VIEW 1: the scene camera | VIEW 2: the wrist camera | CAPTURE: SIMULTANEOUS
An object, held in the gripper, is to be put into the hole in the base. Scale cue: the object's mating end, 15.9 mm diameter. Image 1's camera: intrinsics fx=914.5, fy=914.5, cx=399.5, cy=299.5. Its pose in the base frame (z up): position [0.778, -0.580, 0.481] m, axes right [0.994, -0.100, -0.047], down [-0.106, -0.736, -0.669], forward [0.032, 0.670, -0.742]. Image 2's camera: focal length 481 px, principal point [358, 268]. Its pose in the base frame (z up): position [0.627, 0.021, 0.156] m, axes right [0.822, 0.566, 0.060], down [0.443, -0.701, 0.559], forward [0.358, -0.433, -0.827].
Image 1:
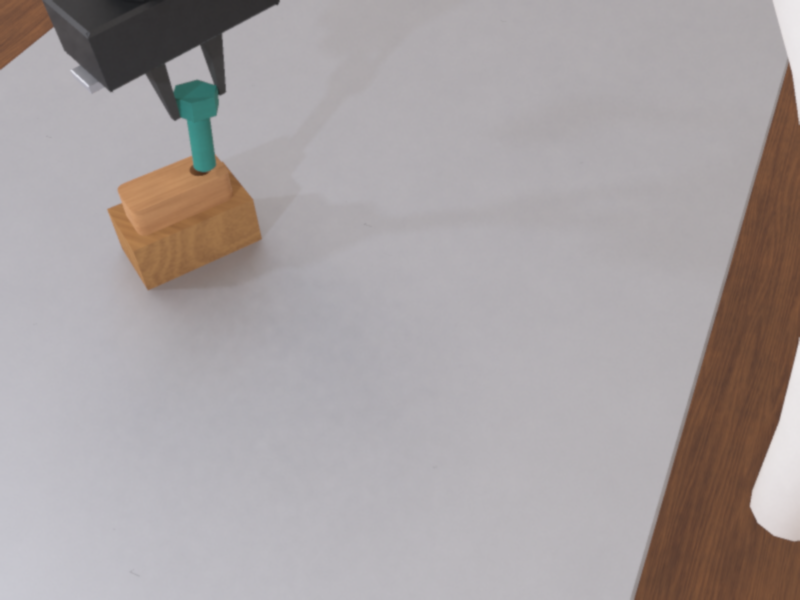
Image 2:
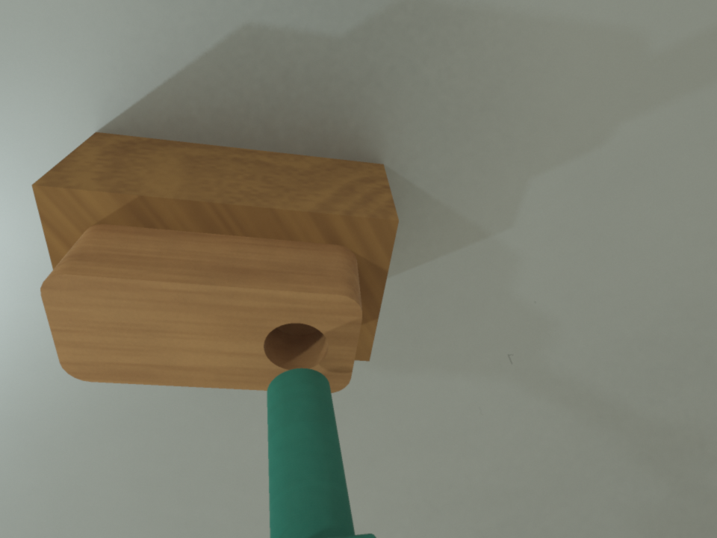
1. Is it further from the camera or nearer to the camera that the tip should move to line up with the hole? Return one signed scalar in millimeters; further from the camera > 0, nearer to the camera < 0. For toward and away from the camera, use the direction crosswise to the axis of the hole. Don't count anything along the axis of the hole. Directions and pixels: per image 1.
7.0
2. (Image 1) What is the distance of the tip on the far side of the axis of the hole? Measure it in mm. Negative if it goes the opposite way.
-7.0
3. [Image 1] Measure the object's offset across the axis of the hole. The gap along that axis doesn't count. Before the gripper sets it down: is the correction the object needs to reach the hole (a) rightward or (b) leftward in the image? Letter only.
b
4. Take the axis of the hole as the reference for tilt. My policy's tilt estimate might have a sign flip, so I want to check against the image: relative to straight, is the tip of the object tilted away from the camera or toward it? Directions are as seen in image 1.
The tip is tilted toward the camera.
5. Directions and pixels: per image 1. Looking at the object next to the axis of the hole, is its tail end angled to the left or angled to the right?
Right
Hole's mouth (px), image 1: [200, 168]
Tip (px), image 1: [205, 166]
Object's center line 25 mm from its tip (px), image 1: [200, 136]
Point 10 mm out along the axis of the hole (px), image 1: [197, 157]
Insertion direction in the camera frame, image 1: [0.05, 0.67, 0.74]
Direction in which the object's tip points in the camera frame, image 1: [-0.03, 0.73, 0.68]
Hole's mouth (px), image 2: [296, 347]
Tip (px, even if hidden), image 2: [298, 388]
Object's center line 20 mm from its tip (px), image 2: [305, 456]
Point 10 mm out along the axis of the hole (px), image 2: [294, 376]
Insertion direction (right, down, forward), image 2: [-0.06, -0.56, 0.83]
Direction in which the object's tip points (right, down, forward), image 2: [-0.17, -0.54, 0.83]
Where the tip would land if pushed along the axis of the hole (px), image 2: [299, 368]
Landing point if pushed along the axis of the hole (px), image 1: [207, 173]
